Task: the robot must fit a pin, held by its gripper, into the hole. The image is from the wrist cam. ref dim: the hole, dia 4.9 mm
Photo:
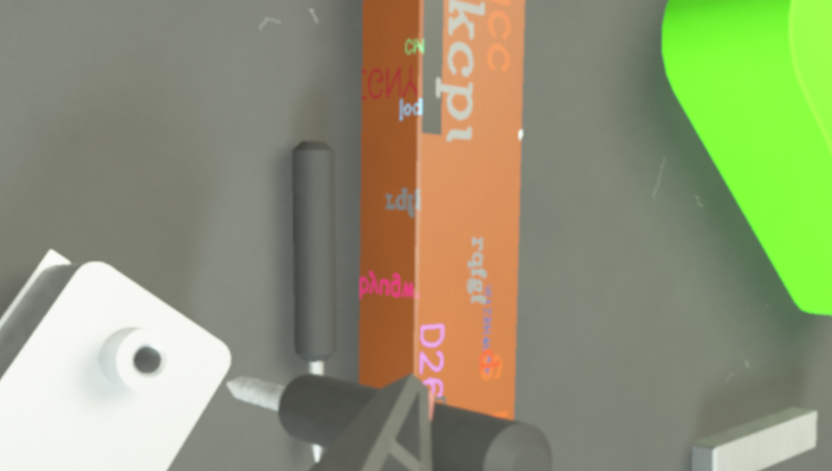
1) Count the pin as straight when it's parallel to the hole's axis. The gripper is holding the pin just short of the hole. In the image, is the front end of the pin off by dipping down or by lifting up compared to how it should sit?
up
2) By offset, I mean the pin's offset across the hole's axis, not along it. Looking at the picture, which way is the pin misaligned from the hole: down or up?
Down
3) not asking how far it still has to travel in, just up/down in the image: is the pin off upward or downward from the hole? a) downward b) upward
a
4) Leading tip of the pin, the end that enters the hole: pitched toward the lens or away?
Away
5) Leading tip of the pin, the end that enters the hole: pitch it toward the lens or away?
Toward the lens
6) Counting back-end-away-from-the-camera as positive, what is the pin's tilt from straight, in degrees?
-2 degrees
